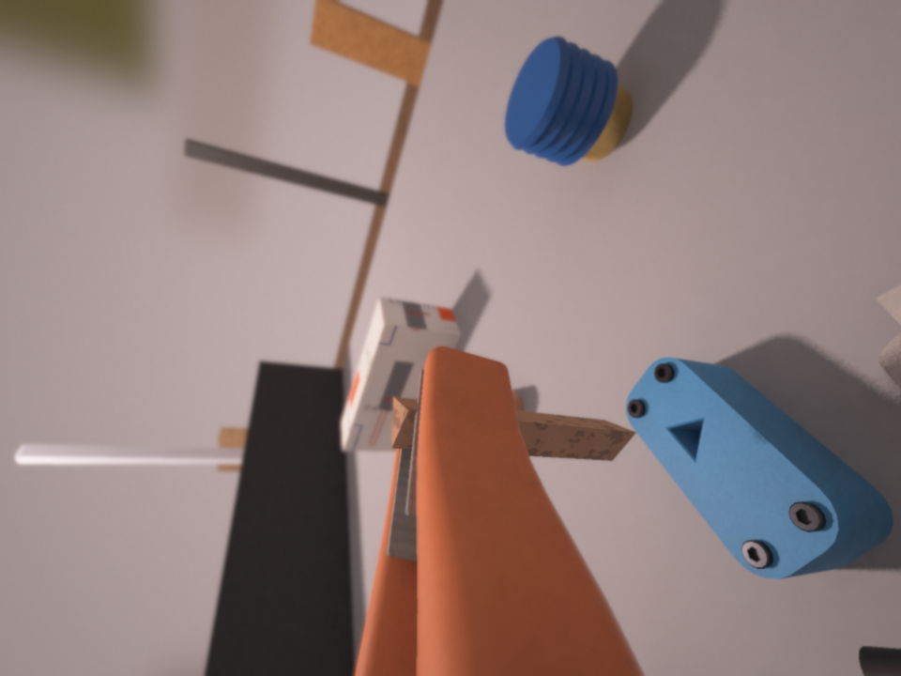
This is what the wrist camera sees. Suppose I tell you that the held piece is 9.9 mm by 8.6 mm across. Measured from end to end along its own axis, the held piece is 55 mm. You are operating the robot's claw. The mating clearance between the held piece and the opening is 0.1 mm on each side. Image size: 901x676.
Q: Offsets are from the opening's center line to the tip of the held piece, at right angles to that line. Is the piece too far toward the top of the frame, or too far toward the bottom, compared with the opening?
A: Too far toward the bottom
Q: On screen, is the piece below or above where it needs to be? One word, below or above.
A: below
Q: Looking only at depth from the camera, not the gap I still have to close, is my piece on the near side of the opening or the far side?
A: It's on the far side.
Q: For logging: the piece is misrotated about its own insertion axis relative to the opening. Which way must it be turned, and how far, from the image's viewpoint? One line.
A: counterclockwise 30 degrees
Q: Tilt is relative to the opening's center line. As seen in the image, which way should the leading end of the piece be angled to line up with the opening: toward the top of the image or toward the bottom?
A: top
